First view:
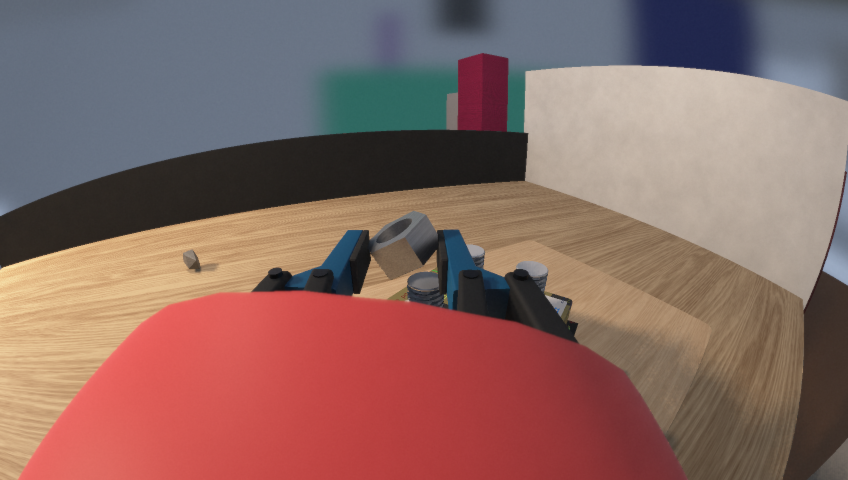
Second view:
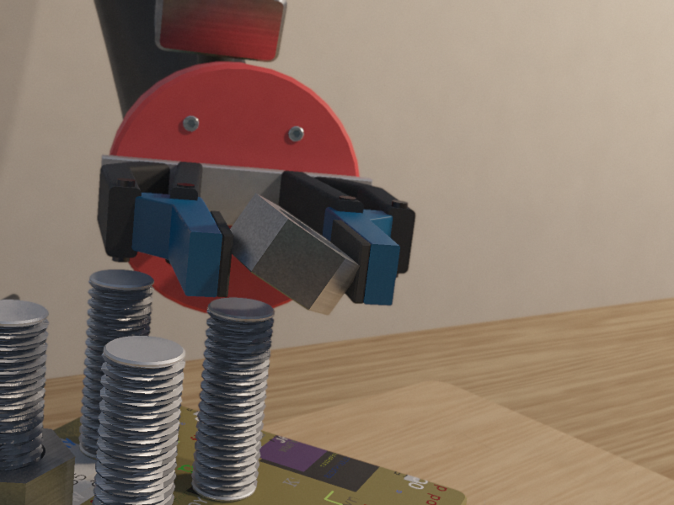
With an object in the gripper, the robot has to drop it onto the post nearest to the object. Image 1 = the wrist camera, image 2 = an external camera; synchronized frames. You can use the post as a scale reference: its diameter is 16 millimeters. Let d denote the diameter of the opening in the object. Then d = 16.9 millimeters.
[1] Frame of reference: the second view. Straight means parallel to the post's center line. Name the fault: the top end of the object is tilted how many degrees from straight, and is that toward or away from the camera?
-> 7 degrees away from the camera
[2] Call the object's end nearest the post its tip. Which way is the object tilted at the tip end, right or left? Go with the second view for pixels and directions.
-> Left
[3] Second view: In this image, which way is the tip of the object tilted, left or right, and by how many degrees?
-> Left, 29 degrees
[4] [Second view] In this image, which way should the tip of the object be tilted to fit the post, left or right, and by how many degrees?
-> Right, 29 degrees
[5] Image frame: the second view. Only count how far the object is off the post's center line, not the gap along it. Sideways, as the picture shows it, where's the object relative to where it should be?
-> Too far right
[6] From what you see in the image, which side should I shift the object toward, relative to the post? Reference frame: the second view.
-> The left
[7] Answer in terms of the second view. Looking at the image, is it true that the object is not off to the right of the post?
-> No
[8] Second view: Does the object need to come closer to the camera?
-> No.
